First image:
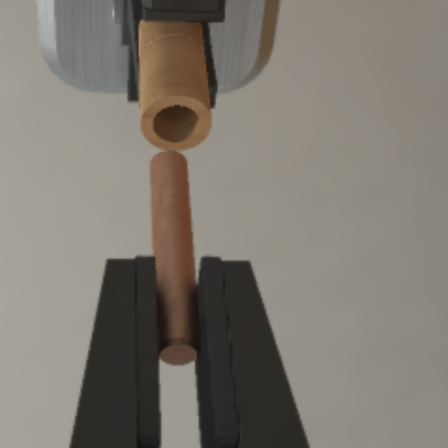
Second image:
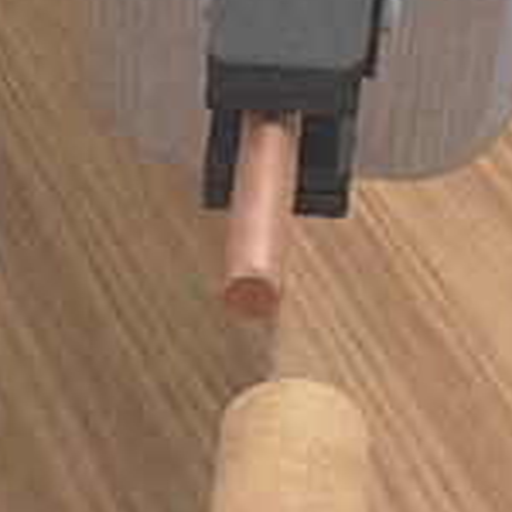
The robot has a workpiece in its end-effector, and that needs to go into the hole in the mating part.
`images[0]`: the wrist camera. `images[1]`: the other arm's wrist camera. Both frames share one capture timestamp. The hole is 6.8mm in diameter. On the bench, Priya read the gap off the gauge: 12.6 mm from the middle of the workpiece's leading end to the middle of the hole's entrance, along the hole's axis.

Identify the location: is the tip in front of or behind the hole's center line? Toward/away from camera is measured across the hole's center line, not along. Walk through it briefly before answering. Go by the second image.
The second image: tip at [250, 297], hole at [294, 435]
The first image: tip at [168, 161], hole at [176, 124]
Let g be the gap along the axis, d the offset away from the second image's camera, and s the offset to the right in the second image
s ≈ -4.1 mm
In the second image it looks 9.9 mm out along the axis: 0.68 g - 0.73 d - 0.02 s = 9.9
In the first image it looks -1.3 mm across the axis (right is positive): 1.0 d - 0.09 s = -1.3
Solving: g = 12.6 mm, d = -1.7 mm
Answer: in front
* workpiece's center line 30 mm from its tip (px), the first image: [178, 353]
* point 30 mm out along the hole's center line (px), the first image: [186, 285]
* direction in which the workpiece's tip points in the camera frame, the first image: [-0.01, -0.73, 0.68]
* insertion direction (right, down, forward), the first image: [-0.01, -0.73, 0.68]
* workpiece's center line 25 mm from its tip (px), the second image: [272, 114]
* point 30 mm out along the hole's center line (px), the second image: [314, 187]
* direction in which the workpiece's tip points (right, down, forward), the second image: [-0.10, 0.73, -0.67]
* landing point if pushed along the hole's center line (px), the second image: [237, 411]
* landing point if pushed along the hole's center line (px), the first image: [165, 101]
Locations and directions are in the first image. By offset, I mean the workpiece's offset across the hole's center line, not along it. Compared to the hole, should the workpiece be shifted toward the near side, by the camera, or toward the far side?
Toward the far side, 4.2 mm.
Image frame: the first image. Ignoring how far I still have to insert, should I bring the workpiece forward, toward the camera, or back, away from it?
I should bring it back.
